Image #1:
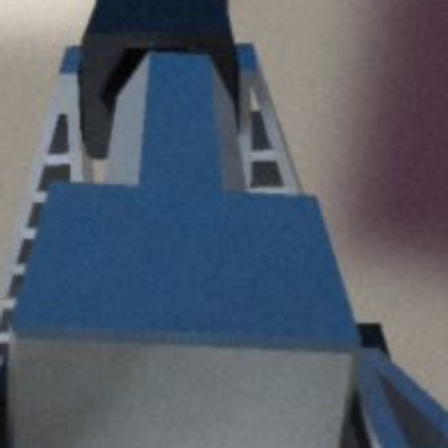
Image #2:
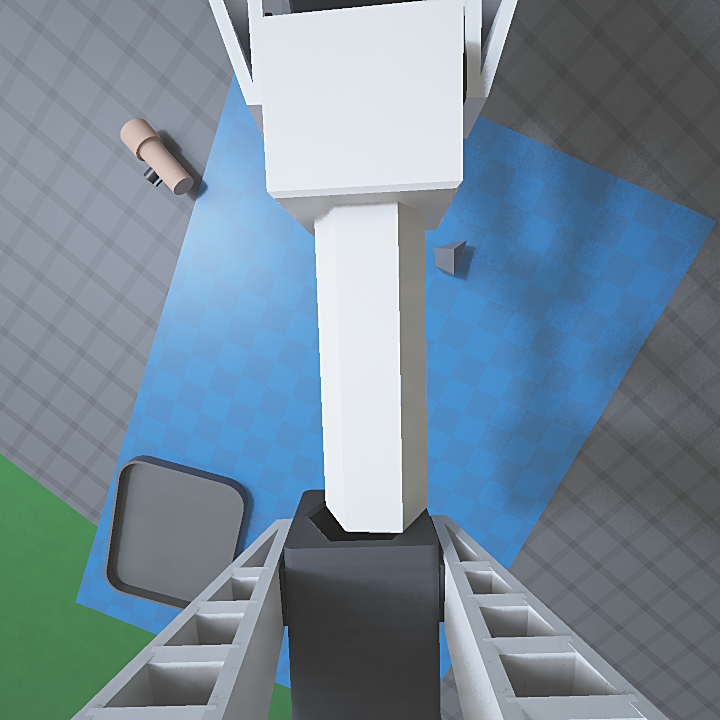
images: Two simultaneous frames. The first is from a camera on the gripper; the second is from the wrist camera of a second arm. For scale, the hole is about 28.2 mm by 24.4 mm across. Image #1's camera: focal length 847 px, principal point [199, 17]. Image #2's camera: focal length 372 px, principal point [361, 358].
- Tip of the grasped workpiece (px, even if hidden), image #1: [175, 99]
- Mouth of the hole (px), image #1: [158, 97]
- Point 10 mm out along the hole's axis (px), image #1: [157, 112]
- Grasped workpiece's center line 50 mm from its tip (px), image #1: [175, 209]
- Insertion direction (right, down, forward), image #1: [-0.02, -0.26, 0.96]
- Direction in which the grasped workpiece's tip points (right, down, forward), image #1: [-0.03, -0.30, 0.95]
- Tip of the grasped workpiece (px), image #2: [376, 508]
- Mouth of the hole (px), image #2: [361, 513]
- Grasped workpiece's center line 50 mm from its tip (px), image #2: [371, 320]
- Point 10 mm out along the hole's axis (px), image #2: [360, 476]
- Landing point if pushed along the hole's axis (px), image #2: [376, 512]
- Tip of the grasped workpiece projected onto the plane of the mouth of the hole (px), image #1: [175, 97]
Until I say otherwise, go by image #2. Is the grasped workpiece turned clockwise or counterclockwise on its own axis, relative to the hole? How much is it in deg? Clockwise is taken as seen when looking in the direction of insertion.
Clockwise, 5°
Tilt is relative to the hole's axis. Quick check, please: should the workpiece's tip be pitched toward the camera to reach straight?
Yes
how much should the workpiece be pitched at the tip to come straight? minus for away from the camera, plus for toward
+2°
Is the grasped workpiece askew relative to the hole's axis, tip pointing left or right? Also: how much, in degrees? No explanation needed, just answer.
0°
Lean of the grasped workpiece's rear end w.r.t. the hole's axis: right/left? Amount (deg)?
0°
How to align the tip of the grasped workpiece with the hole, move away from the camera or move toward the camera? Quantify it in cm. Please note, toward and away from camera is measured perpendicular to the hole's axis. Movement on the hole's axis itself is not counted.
0.0 cm
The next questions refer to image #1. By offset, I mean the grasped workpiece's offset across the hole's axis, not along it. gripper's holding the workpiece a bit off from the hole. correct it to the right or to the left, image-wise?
to the left
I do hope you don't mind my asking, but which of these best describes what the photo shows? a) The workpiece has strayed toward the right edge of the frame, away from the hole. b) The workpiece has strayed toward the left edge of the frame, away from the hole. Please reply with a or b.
a
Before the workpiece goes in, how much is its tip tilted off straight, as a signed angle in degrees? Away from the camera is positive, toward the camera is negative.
-2°
